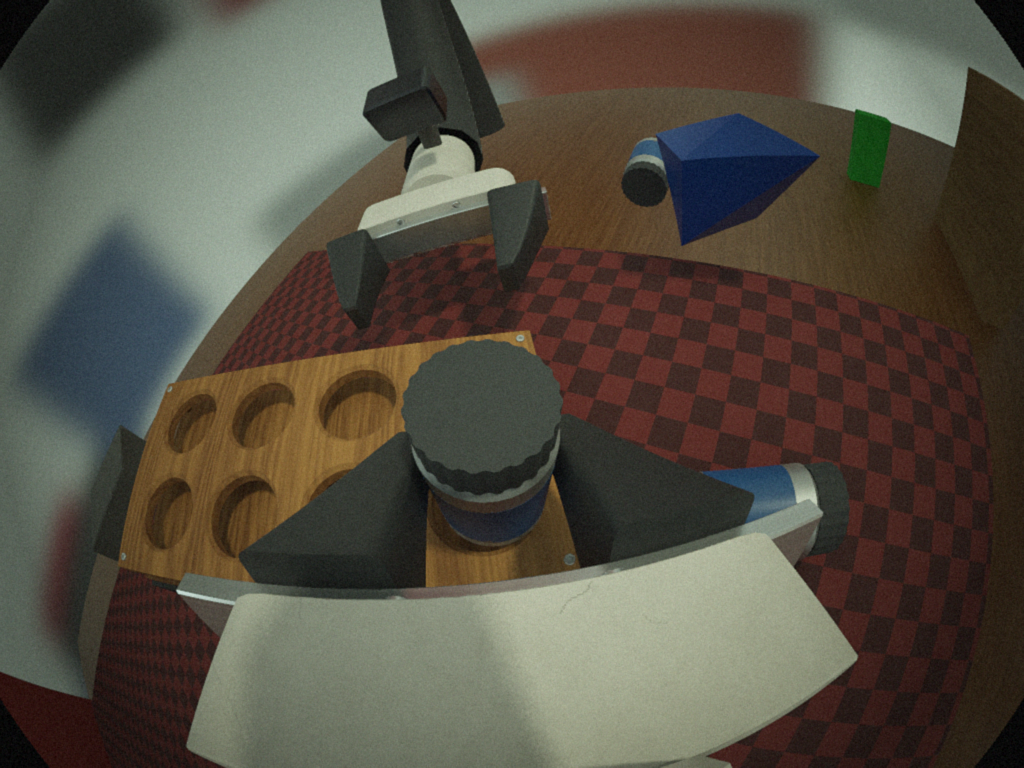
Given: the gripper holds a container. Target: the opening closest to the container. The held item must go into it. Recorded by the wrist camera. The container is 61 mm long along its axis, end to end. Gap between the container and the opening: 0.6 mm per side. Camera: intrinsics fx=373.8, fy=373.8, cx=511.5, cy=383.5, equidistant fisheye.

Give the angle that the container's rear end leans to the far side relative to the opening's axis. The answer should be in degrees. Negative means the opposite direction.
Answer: 0.0
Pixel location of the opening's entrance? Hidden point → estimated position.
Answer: [482, 500]
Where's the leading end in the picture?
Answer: [492, 497]
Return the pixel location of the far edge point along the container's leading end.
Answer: [486, 457]
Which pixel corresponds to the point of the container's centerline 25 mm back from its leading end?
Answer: [489, 468]
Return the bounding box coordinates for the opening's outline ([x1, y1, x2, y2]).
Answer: [430, 453, 535, 551]
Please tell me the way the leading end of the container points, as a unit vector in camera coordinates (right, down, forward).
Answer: [0.00, 0.61, 0.80]
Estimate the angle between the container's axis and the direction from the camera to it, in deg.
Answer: 20.0
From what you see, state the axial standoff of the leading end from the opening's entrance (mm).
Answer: 2
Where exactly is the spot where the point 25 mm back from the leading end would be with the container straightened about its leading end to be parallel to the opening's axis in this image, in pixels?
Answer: [489, 468]
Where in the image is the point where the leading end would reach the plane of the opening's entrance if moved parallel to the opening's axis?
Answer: [493, 499]
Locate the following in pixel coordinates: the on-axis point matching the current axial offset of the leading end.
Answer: [482, 498]
